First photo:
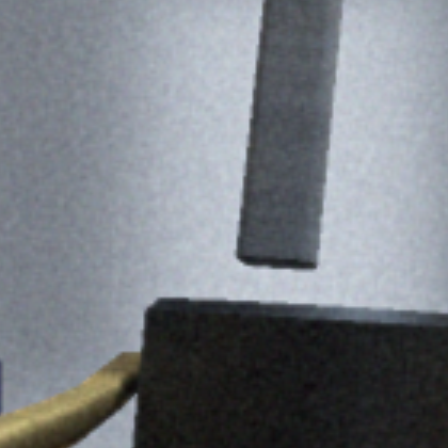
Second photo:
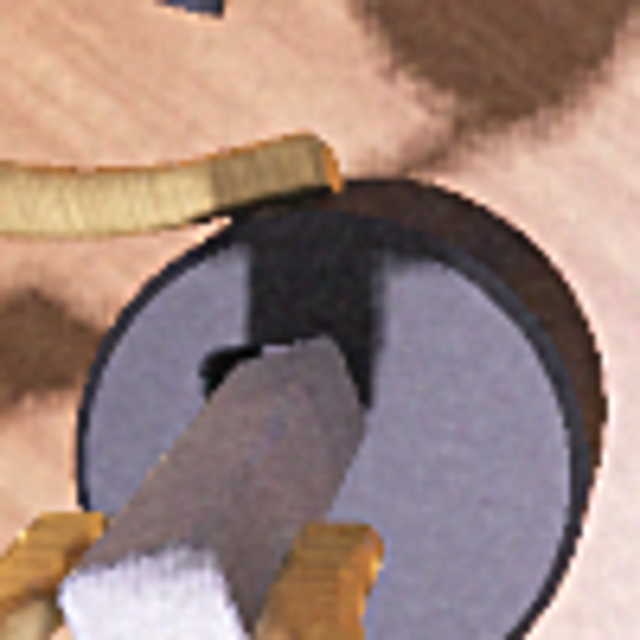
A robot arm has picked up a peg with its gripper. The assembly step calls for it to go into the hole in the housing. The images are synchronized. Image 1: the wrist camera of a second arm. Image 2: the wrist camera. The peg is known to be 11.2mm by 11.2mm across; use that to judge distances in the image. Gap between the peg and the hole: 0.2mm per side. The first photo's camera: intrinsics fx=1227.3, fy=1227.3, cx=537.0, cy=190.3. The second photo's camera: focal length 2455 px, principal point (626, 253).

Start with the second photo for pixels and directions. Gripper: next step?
Swing the peg's tail end 3 degrees left, pivoting on its tip. Turn it 12 degrees clockwise, as seen from its tail end. Shift the peg 4.4 mm left and 1.7 mm toward the bottom of the picture. Then guide it straight in.
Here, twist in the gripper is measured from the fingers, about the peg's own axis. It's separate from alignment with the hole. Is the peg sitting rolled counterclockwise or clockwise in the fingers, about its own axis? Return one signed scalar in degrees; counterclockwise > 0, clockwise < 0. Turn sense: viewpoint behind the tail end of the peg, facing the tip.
21
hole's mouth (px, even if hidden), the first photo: (270, 304)
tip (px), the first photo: (276, 265)
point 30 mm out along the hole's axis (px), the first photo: (287, 102)
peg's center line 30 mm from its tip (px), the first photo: (296, 71)
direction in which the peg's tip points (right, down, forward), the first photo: [-0.07, 0.98, -0.17]
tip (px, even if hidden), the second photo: (299, 402)
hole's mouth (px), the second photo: (267, 405)
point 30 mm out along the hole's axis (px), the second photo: (198, 481)
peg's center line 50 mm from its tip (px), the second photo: (210, 544)
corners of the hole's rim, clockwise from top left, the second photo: (202, 354), (317, 342), (333, 456), (219, 468)
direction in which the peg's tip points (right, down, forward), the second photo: [0.01, -0.16, 0.99]
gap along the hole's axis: 6.0 mm
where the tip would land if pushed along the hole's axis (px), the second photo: (311, 389)
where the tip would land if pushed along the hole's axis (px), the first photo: (273, 305)
